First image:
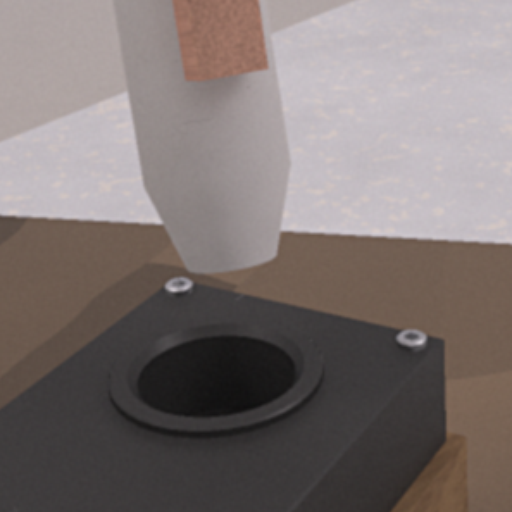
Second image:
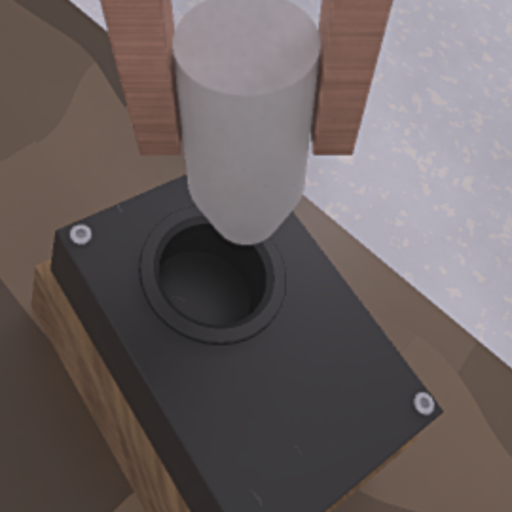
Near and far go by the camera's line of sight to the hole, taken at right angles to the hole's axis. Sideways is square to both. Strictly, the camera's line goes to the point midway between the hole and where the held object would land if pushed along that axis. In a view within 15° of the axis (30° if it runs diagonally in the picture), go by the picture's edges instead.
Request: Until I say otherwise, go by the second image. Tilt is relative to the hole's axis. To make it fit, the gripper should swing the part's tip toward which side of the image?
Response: Left
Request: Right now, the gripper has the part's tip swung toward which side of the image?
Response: Right
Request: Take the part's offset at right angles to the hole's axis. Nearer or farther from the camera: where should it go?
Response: nearer
